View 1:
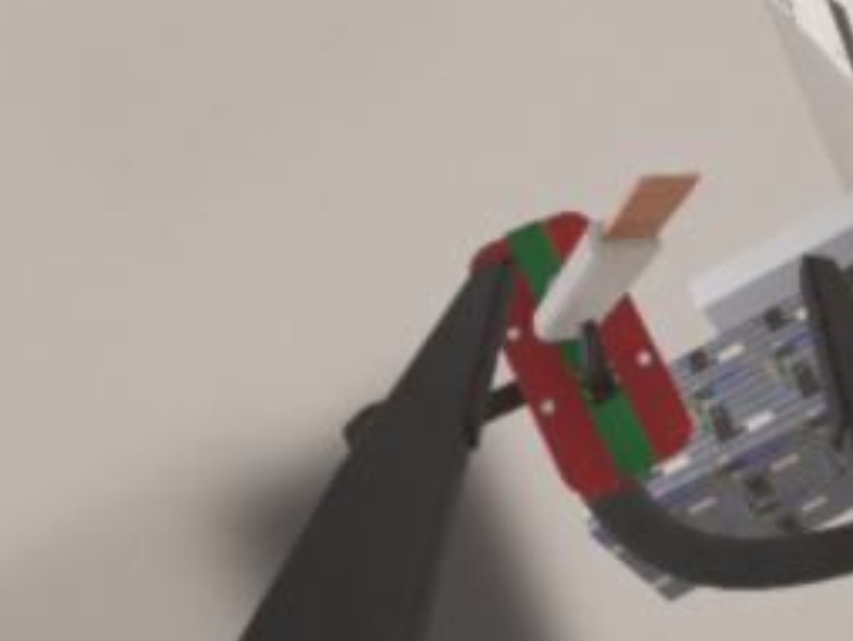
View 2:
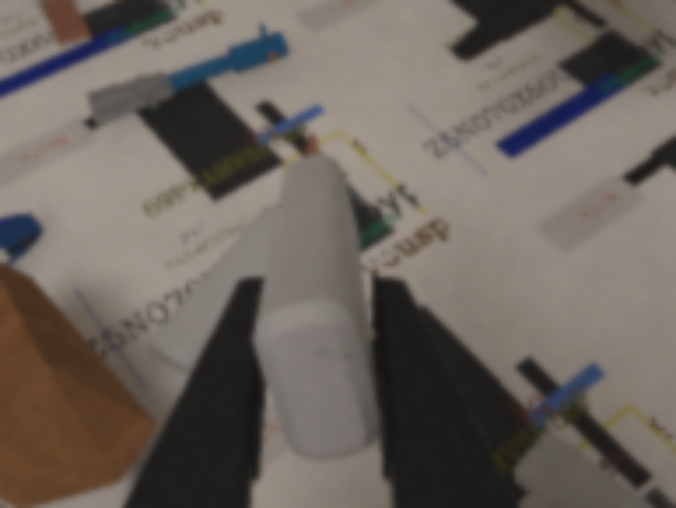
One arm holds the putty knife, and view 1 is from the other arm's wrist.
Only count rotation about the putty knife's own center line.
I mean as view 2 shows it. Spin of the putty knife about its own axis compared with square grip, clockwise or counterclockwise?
Counterclockwise
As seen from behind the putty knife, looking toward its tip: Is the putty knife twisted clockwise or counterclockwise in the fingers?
Counterclockwise
